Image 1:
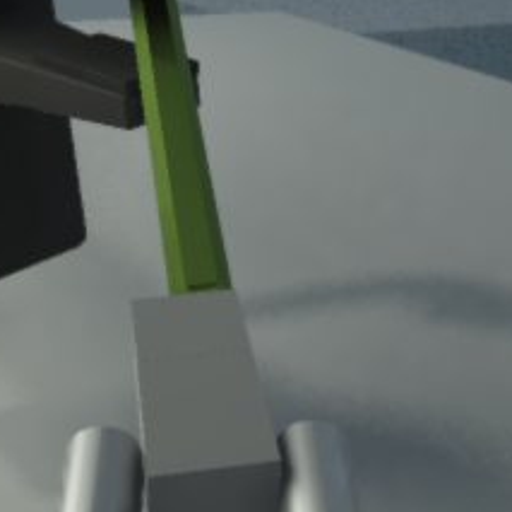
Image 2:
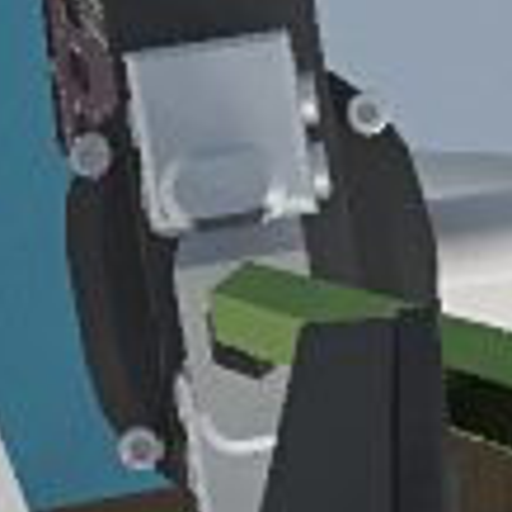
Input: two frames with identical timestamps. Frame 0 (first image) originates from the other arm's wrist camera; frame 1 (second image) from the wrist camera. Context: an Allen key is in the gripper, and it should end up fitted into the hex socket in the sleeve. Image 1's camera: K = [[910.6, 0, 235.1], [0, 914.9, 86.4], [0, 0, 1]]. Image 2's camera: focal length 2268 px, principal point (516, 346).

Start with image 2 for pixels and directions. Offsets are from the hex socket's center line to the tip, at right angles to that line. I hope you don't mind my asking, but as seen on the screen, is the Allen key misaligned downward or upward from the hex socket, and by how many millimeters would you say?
Upward, 2.6 mm

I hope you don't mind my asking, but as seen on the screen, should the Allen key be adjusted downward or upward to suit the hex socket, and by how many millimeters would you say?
Downward, 2.6 mm

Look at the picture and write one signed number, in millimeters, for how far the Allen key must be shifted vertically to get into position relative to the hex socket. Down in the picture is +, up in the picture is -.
+2.6 mm

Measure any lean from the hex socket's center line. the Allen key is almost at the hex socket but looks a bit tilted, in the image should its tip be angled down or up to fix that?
its tip should be angled up.

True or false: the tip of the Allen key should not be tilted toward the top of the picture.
False

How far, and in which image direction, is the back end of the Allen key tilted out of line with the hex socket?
19.8° to the right
